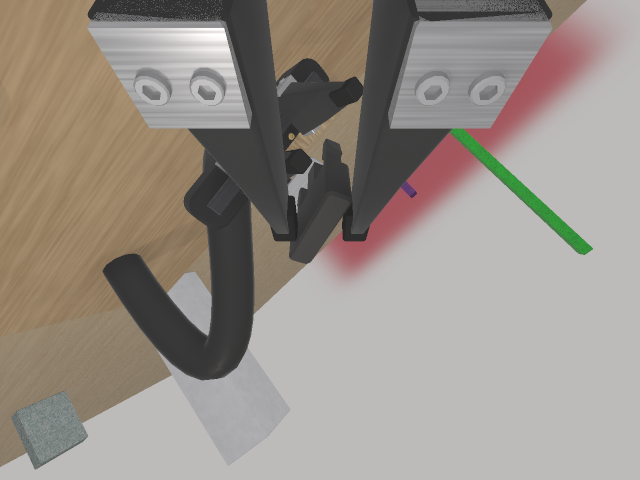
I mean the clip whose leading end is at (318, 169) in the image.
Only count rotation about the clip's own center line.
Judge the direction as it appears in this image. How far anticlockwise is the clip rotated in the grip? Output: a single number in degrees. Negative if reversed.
-24.4
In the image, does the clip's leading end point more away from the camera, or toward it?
Away
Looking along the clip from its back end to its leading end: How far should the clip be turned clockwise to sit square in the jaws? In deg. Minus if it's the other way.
-24.4
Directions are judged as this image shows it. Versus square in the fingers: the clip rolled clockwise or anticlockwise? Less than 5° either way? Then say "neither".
Clockwise
